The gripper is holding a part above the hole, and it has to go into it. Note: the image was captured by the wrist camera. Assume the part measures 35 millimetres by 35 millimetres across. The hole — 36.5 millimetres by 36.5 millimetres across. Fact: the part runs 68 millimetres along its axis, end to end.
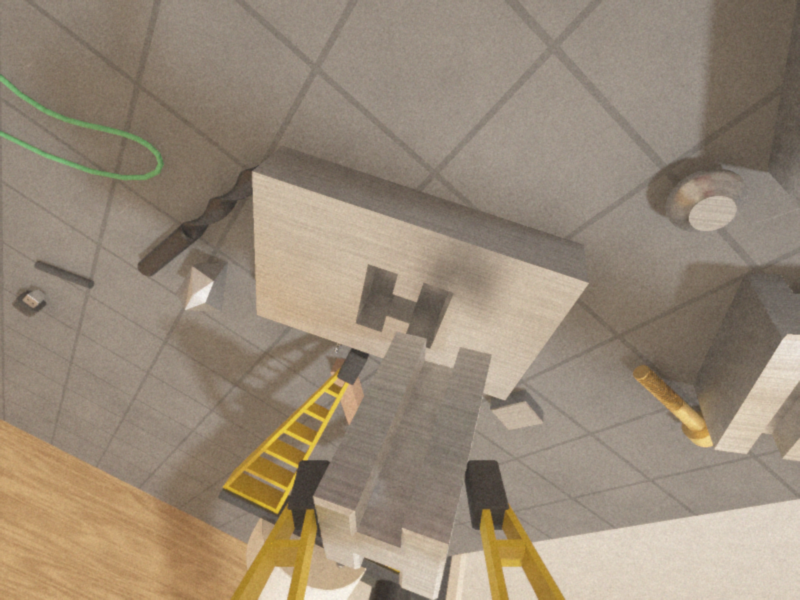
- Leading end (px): (440, 373)
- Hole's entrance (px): (401, 309)
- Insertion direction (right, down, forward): [0.25, -0.64, 0.72]
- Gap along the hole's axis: 26.2 mm
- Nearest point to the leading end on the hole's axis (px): (384, 354)
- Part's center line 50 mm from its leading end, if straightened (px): (410, 502)
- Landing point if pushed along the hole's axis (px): (450, 326)
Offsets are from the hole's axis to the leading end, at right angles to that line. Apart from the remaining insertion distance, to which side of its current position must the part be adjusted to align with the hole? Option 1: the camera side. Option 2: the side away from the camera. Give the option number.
1
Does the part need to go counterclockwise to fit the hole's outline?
No
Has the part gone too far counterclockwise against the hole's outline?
Yes
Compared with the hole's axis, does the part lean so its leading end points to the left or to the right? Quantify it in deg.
Right, 5 deg
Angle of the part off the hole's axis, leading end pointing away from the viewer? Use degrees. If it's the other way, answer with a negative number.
3
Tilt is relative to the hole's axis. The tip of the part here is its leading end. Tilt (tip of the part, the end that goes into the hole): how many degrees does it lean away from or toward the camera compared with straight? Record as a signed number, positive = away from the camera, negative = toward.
3°
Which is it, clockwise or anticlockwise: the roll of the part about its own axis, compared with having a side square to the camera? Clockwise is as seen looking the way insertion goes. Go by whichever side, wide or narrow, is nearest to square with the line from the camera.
Anticlockwise
